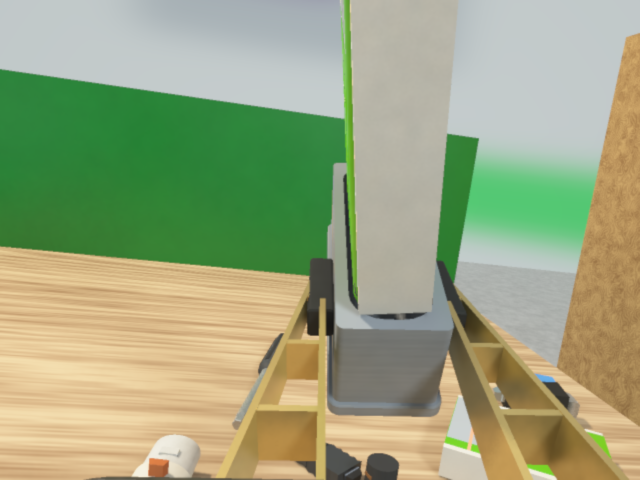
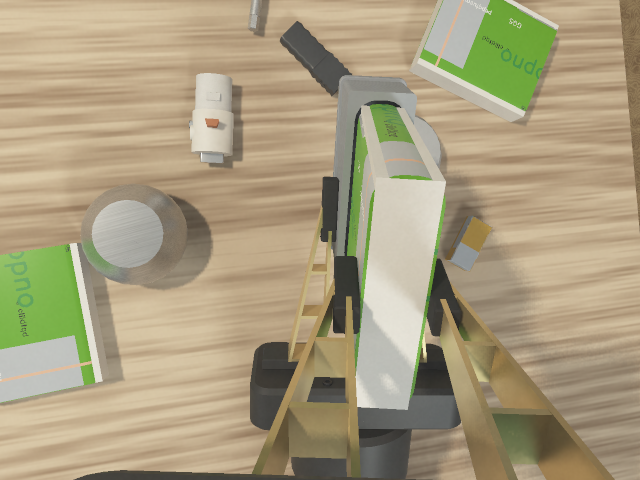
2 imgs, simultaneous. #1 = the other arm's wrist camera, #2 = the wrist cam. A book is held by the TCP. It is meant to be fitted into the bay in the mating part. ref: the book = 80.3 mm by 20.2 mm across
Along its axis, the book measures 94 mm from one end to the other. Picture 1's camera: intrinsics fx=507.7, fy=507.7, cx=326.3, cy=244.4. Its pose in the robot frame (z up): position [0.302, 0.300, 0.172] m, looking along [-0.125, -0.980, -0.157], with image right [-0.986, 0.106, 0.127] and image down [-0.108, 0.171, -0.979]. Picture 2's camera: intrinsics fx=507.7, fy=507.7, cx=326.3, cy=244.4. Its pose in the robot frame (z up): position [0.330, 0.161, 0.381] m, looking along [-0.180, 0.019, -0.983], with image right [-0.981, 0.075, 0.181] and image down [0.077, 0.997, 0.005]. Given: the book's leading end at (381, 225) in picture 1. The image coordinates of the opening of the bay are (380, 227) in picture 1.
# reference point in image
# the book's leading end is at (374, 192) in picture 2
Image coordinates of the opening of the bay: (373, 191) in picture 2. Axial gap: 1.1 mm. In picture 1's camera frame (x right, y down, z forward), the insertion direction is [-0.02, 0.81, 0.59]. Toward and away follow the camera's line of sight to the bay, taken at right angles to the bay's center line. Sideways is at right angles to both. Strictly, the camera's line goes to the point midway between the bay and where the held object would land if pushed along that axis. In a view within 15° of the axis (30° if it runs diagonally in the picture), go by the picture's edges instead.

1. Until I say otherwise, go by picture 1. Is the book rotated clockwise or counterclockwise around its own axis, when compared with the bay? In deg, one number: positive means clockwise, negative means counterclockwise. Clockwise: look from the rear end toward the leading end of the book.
0.0
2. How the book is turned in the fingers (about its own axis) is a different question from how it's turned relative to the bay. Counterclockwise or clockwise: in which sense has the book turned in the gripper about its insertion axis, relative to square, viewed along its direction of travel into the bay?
Clockwise
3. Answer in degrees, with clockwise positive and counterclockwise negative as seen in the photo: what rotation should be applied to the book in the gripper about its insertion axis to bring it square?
-2.1°
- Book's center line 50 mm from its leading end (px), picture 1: (383, 64)
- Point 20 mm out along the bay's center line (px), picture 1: (386, 171)
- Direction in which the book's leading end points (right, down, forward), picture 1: [0.06, 0.81, 0.58]
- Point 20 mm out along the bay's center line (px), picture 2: (379, 208)
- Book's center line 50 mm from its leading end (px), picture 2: (382, 240)
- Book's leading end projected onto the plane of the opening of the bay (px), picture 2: (373, 192)
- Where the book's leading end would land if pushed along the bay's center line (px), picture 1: (381, 228)
